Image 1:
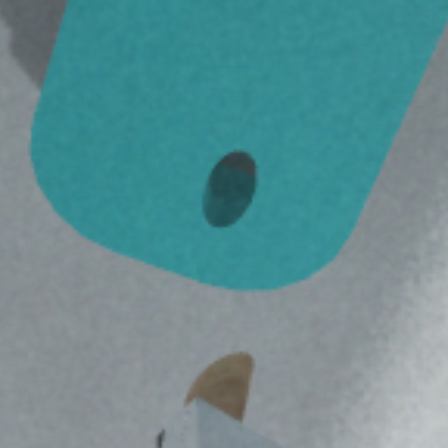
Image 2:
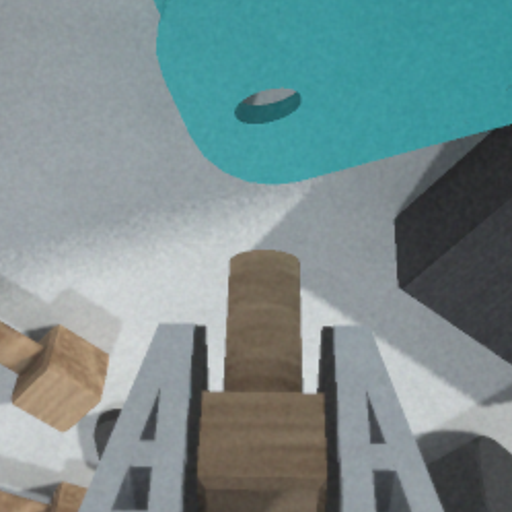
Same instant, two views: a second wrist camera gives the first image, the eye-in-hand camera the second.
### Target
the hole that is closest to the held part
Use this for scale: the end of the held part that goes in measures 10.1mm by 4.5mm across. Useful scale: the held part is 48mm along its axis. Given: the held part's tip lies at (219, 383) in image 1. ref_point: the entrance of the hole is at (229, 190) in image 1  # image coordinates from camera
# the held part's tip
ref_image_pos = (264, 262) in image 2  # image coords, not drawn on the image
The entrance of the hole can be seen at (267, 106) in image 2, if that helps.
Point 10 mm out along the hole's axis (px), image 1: (217, 235)
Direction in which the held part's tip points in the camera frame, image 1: [0.12, -0.55, 0.83]
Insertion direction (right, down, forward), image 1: [0.14, -0.58, 0.80]
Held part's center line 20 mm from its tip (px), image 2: (263, 356)
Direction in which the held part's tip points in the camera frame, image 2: [0.03, -0.65, 0.76]
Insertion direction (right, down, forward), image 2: [0.07, -0.66, 0.75]
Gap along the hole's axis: 36 mm
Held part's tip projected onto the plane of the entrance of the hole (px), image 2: (275, 128)
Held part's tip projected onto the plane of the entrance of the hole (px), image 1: (262, 203)
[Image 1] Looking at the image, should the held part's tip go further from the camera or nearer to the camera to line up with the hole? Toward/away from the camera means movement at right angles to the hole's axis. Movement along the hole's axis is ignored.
Nearer
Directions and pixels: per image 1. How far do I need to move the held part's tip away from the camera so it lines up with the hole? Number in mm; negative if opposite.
-1
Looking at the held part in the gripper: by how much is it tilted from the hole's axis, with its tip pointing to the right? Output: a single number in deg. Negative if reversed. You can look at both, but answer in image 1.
0
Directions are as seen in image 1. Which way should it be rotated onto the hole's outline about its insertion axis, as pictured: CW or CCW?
CCW
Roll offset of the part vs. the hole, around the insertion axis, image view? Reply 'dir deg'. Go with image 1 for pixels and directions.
cw 20
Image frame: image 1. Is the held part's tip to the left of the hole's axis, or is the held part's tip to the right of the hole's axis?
Right
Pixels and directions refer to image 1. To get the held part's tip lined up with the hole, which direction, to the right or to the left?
Left
